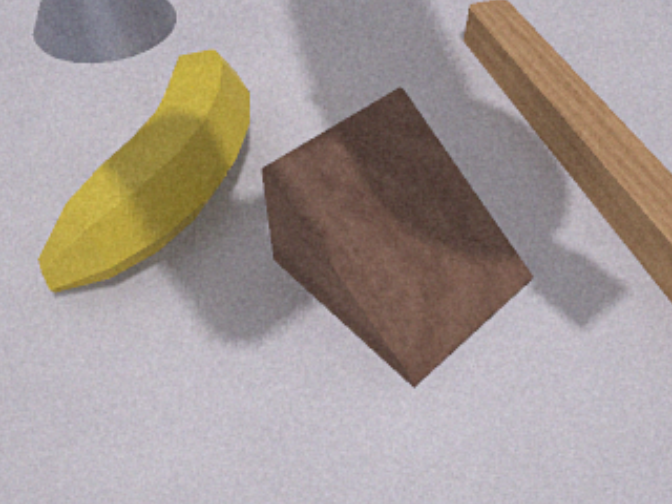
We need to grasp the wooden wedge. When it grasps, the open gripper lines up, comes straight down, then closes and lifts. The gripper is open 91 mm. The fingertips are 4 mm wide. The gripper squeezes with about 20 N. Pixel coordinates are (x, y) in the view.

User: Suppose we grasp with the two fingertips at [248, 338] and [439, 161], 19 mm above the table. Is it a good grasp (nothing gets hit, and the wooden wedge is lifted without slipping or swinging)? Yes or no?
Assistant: Yes
